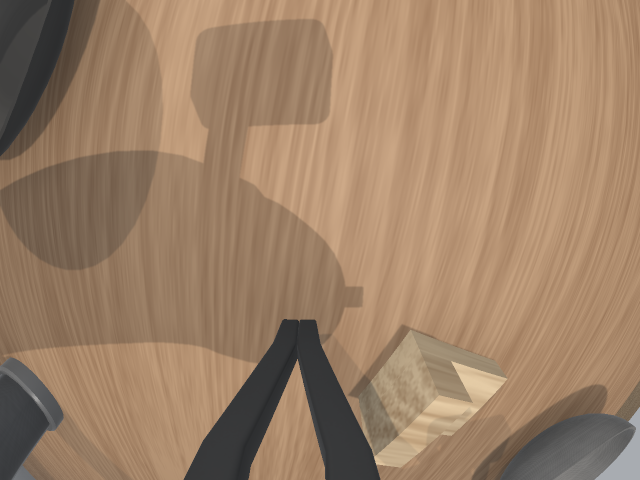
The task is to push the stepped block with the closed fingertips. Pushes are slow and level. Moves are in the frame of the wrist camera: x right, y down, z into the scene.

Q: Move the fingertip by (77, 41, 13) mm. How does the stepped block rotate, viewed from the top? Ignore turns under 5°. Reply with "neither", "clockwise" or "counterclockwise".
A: clockwise
